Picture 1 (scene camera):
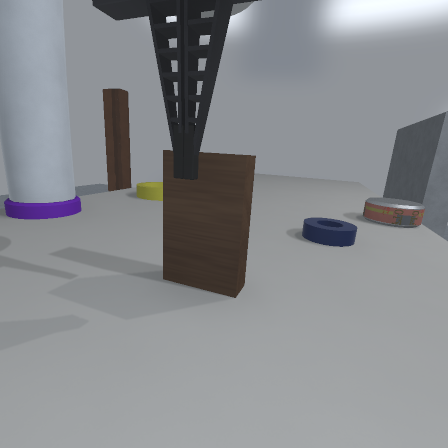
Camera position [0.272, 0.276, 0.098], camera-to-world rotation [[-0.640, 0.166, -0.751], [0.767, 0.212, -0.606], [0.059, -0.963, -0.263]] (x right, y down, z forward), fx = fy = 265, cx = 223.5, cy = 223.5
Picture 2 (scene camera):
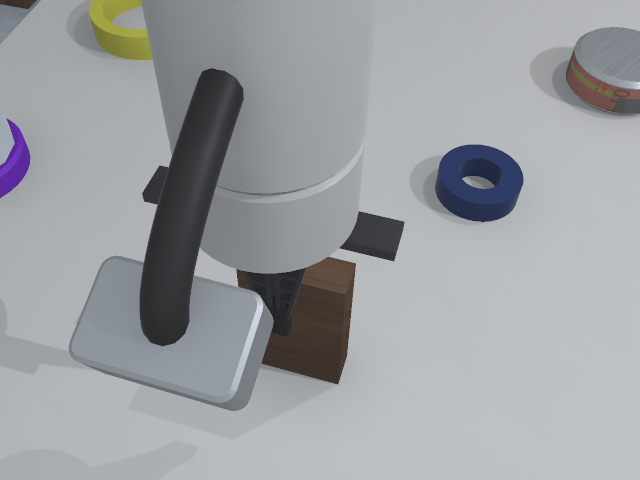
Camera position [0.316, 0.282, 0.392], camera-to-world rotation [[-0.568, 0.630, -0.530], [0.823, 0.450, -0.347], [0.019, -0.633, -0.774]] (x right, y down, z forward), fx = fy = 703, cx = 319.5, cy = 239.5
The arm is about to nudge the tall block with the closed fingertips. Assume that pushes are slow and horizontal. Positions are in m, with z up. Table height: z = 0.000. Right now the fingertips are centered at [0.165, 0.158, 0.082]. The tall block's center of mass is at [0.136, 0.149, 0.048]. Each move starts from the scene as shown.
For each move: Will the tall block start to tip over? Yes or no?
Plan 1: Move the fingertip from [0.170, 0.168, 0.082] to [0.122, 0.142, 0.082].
Yes
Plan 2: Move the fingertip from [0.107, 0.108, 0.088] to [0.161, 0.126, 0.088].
Yes
